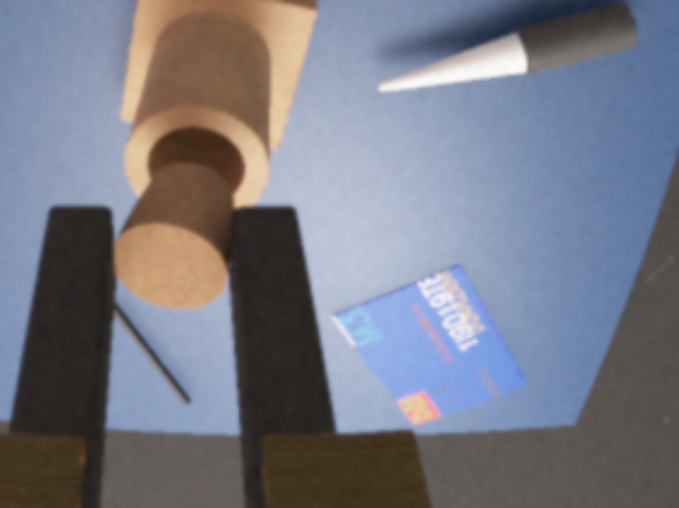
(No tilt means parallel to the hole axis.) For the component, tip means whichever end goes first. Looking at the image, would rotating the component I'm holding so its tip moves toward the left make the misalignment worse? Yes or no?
No
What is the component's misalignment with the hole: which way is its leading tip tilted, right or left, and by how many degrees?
Right, 6 degrees
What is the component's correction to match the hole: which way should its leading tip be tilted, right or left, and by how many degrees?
Left, 6 degrees
